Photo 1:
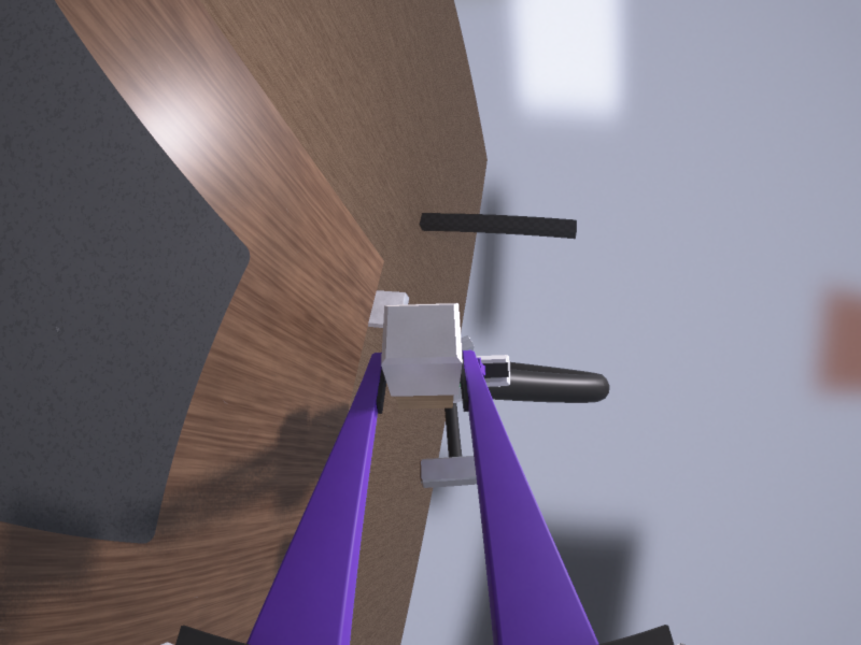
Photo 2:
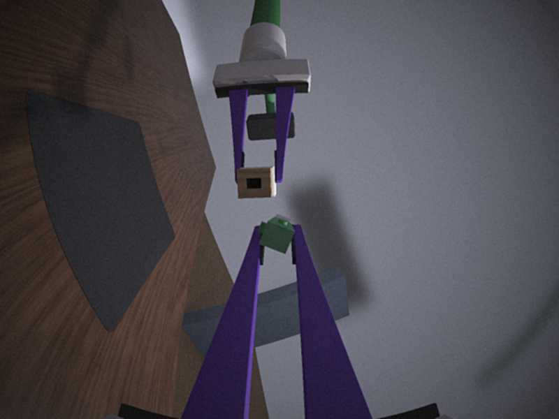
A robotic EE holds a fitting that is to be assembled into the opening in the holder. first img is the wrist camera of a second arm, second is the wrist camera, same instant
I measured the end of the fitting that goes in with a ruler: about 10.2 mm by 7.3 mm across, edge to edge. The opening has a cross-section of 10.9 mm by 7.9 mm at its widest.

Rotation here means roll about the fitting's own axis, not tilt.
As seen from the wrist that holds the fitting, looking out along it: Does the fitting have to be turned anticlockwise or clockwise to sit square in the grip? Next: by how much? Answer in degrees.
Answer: Anticlockwise, 23 degrees

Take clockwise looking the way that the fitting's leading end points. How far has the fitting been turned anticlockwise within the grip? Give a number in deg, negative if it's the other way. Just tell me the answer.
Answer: -23

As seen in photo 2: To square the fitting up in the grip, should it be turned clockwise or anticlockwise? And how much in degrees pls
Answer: Anticlockwise, 23 degrees

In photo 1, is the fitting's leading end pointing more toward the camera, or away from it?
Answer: Toward
